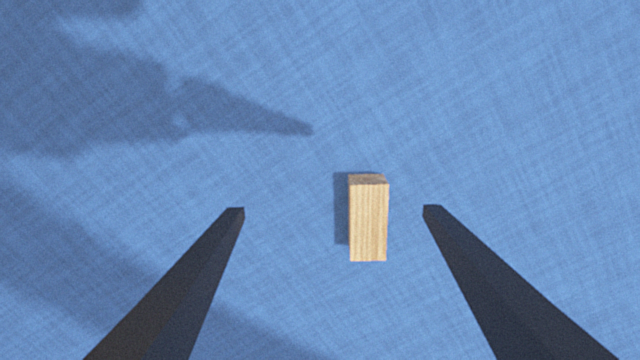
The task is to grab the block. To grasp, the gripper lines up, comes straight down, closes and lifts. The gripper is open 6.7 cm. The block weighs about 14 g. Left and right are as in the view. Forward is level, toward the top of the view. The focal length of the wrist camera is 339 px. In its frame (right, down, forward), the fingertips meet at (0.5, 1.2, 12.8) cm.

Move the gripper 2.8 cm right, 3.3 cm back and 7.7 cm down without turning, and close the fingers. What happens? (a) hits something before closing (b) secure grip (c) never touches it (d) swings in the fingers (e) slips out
b

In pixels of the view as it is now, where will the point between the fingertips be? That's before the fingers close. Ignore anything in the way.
(373, 206)
